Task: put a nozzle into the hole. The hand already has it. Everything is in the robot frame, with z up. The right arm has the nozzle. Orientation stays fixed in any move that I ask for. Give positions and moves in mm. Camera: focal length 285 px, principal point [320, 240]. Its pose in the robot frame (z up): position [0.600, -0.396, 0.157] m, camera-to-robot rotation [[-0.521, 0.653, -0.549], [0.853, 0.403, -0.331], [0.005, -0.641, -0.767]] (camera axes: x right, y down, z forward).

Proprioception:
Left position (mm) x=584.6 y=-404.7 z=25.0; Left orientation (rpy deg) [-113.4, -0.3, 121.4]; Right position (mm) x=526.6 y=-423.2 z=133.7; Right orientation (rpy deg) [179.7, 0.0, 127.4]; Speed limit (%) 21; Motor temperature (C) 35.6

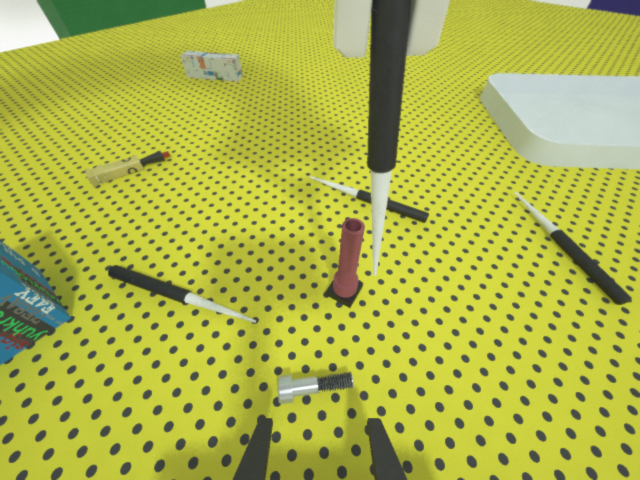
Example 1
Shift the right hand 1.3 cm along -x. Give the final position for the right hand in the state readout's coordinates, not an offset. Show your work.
Now at x=526.6 y=-423.2 z=133.7
Move by x=-13.0 y=0.0 z=0.0
x: 526.6 - 13.0 = 513.6
y: -423.2 + 0.0 = -423.2
z: 133.7 + 0.0 = 133.7
=> x=513.6 y=-423.2 z=133.7

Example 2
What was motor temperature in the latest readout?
35.6 C

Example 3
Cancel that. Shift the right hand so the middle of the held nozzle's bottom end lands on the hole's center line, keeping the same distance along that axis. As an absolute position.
x=505.6 y=-443.1 z=133.7
